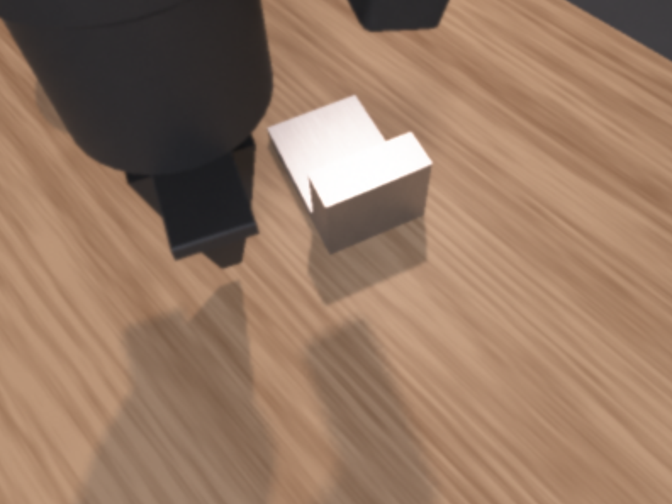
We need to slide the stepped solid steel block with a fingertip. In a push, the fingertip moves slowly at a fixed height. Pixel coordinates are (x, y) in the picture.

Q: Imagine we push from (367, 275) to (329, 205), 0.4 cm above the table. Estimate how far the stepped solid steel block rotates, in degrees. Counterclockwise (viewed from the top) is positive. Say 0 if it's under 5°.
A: -17
